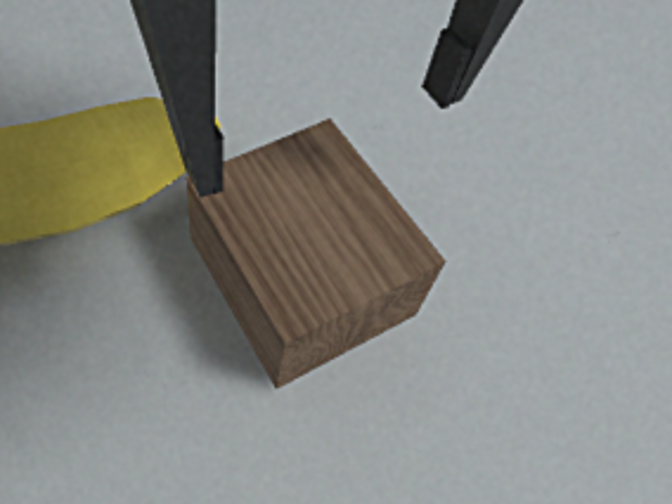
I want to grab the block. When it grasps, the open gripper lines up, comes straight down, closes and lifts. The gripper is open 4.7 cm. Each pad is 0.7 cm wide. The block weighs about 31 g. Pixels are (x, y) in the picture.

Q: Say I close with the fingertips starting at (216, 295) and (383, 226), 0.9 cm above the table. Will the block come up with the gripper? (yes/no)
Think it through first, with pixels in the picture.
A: Way in: clear.
The fingers overlap it by 1.9 cm from their tips.
Width at the pads: 4.0 cm
Once gripped, the pads press on it head-on.
Weight: about 31 g
Center of mass: (304, 247), 0.1 cm horizontally from the middle of where it's gripped
The pads can hold that.
Answer: yes
